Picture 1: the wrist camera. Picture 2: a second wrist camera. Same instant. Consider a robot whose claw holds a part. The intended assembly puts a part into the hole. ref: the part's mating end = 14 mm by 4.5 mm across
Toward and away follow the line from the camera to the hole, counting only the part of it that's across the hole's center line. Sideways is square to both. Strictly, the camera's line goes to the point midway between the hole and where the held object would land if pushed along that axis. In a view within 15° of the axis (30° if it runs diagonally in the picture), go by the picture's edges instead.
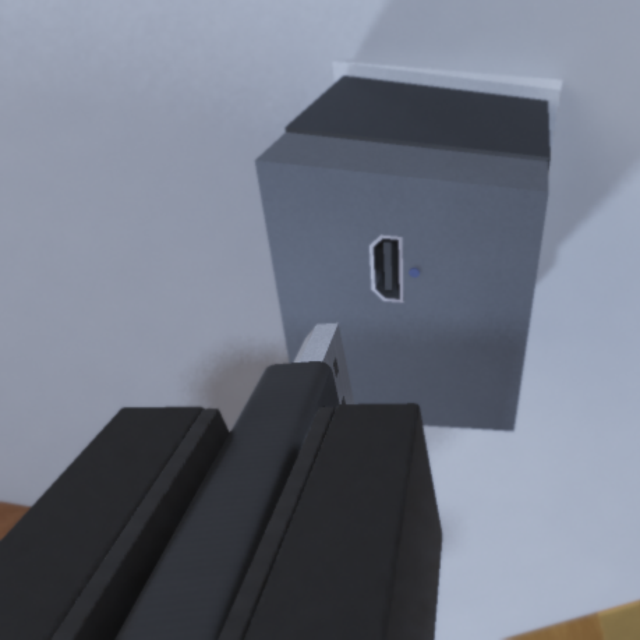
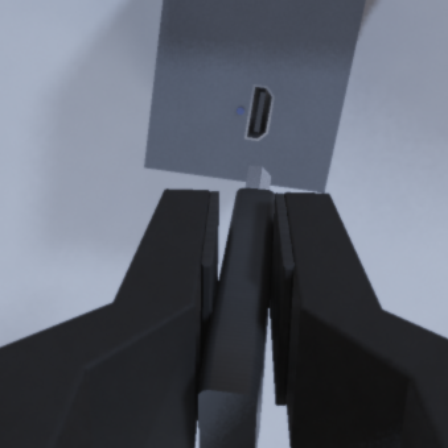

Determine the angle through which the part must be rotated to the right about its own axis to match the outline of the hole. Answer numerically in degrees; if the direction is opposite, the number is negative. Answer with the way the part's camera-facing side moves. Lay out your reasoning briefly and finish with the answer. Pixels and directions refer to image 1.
Across its tip, its midline runs from (312, 367) to (347, 364)
Matched to the hole, that would run from (312, 366) to (347, 366)
So it's rolled about 7° to the left
Answer: 7

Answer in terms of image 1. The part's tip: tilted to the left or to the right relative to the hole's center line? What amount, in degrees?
Left, 2°

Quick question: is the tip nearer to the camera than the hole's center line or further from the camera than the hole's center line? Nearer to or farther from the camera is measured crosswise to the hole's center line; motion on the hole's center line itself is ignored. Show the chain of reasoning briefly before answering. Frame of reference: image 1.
Image 1: tip at (330, 366), hole at (386, 269)
Image 2: tip at (259, 194), hole at (260, 113)
Let g be the gap along the axis, d the offset away from image 1's camera, and s the offset to the right in image 1
s ≈ -2.1 mm
In image 1 it looks 14.6 mm out along the axis: 0.63 g + 0.78 d + 0.01 s = 14.6
In image 2 it looks 16.6 mm out along the axis: 0.36 g - 0.78 d - 0.51 s = 16.6
Solving: g = 30.5 mm, d = -5.9 mm
Answer: Nearer

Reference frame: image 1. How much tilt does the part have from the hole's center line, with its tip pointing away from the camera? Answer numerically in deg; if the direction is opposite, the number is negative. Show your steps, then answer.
If it were straight, the part would be seen about 50° from end-on
It's seen about 41° from end-on
Its rear end leans 50 - 41 = 9° nearer to the camera, so its tip points further from the camera
Answer: 9

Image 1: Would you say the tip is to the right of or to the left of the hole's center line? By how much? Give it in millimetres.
Left, 2.1 mm
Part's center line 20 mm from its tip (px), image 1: (279, 495)
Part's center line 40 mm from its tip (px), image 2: (234, 378)
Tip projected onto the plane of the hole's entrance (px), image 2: (256, 135)
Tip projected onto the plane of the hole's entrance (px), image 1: (386, 242)

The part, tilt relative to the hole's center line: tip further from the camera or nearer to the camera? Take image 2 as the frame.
Nearer

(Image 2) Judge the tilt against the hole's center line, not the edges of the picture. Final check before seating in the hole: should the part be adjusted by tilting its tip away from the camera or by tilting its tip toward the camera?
It should be adjusted by tilting its tip 6° away from the camera.

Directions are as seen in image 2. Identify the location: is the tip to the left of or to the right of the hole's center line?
Left
